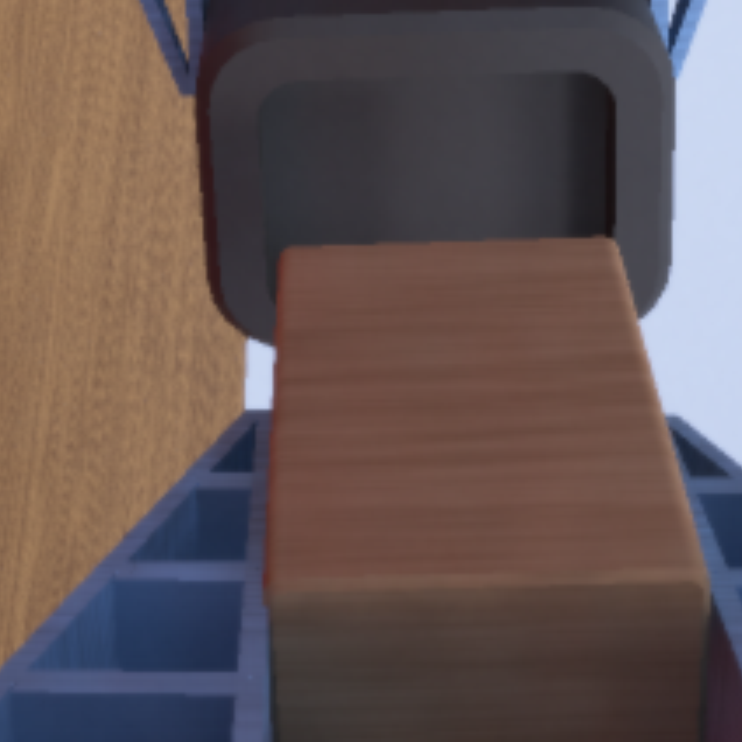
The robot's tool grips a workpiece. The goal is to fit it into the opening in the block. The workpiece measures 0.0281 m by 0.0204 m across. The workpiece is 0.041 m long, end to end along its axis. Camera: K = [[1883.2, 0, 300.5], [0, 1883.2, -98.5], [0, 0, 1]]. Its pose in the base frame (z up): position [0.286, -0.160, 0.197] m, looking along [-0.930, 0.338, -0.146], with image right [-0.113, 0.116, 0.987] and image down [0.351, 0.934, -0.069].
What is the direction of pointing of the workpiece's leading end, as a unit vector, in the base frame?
[-1.00, 0.00, -0.10]

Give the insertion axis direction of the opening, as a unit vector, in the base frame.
[-1.00, 0.00, -0.10]

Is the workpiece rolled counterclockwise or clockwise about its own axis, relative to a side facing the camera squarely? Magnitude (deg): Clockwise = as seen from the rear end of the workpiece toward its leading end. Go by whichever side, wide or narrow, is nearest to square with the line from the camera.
4.0° clockwise

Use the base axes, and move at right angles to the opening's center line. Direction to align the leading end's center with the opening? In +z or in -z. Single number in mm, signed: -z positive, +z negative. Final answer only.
-0.3

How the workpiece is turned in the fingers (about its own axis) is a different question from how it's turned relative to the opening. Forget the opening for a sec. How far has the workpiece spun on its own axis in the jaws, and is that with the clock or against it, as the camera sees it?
2.9 degrees against the clock

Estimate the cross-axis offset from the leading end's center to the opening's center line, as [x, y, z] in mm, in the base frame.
[0.0, -1.1, 0.3]

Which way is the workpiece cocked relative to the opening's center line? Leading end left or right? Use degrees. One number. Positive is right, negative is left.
0.0

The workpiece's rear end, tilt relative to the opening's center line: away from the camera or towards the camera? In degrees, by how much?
0.2° away

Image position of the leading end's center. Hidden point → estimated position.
[449, 343]

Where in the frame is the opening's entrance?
[438, 199]

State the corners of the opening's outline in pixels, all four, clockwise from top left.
[254, 82], [617, 69], [614, 312], [269, 323]

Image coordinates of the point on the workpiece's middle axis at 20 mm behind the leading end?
[465, 495]

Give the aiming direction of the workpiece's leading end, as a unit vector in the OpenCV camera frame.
[0.02, -0.35, 0.94]

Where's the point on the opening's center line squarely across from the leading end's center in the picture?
[452, 332]

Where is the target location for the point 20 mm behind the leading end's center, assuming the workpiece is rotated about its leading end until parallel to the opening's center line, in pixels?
[465, 494]

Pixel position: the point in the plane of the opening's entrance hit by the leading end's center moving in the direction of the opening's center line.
[435, 209]
